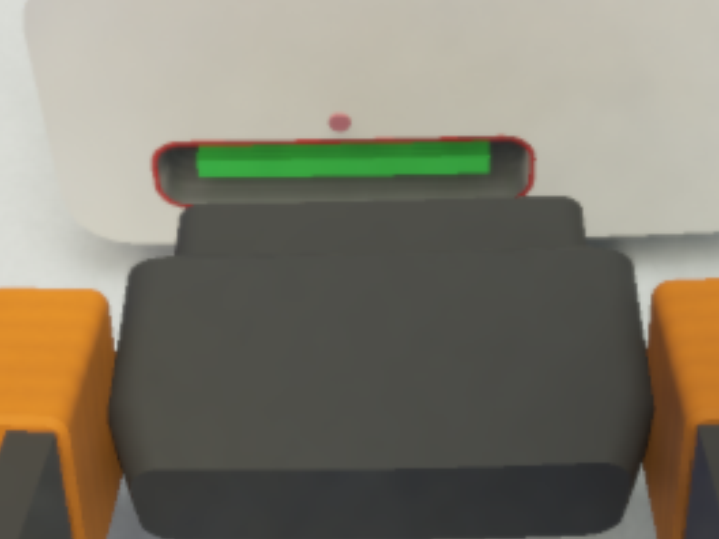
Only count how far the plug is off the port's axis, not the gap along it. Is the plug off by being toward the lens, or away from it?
Toward the lens, 5.8 mm.
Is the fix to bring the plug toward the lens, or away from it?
Away from the lens, 5.8 mm.
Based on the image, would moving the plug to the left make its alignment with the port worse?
No
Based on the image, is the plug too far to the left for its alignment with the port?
No
